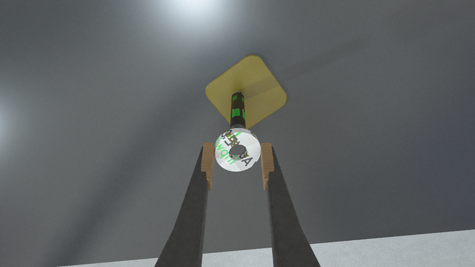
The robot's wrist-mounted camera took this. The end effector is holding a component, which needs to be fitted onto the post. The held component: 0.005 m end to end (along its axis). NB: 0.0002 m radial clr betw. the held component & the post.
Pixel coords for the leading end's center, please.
(236, 147)

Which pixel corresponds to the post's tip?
(237, 132)

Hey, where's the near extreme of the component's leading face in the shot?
(236, 127)

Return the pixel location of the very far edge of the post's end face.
(237, 137)

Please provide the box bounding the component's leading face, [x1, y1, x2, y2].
[214, 127, 258, 166]

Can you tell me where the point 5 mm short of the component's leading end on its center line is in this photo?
(238, 152)

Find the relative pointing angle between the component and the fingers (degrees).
12 degrees

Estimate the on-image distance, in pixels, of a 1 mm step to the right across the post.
1.6

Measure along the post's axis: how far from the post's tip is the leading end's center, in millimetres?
19.1 mm

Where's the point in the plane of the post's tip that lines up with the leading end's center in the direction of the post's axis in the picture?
(236, 132)

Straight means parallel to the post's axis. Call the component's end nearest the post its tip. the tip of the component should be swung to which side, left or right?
right

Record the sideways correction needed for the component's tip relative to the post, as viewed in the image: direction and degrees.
Right, 8°
